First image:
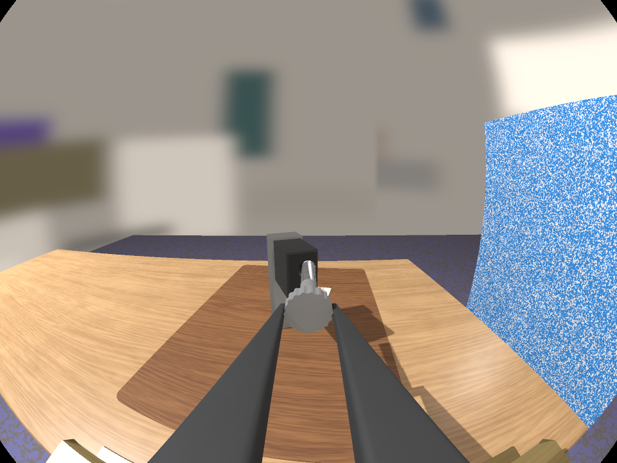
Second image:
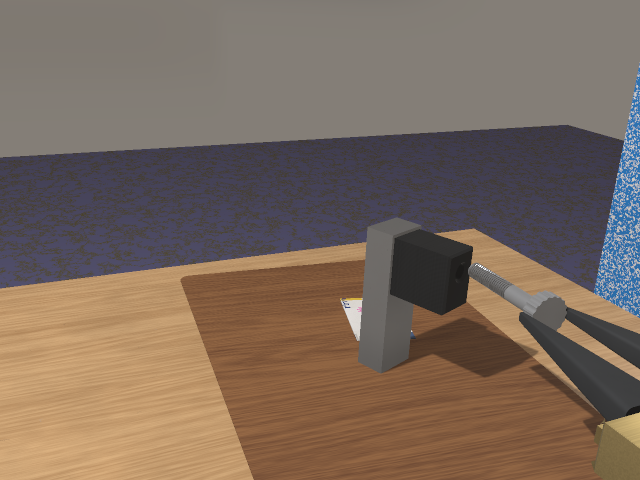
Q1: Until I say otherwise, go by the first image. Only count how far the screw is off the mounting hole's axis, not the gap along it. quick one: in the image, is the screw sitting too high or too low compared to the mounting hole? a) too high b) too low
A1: a
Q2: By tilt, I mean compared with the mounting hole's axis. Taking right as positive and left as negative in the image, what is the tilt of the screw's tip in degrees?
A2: 22°
